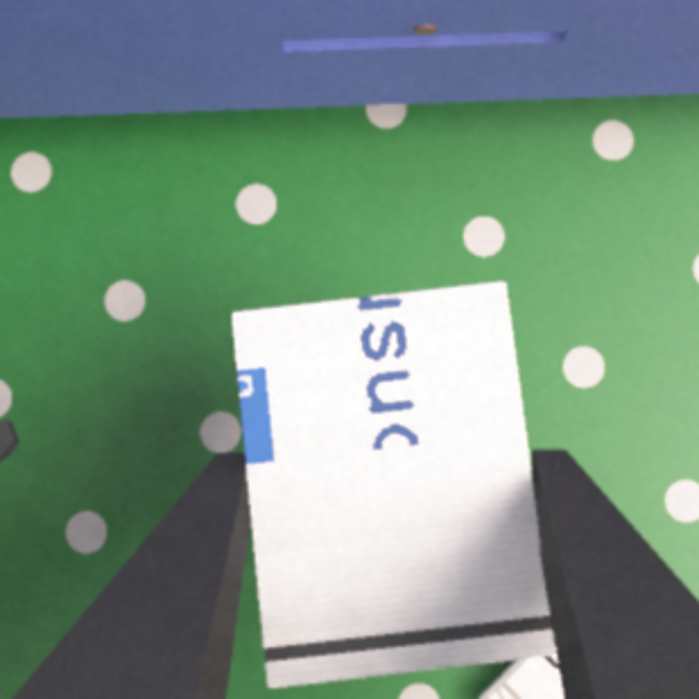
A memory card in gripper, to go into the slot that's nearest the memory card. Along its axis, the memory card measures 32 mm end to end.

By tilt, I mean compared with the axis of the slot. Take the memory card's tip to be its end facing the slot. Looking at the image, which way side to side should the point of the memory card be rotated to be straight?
Right

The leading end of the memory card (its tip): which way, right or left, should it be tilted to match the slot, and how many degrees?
Right, 5°

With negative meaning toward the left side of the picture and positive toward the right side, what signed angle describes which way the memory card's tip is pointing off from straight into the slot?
-5°

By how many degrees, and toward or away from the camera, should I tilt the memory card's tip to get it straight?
6 degrees, toward the camera.

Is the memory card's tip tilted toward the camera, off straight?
No.

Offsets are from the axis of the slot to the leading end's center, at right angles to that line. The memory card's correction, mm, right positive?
5.7 mm

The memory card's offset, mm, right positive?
-5.7 mm

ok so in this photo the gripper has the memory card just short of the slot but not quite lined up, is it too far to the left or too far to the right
too far to the left
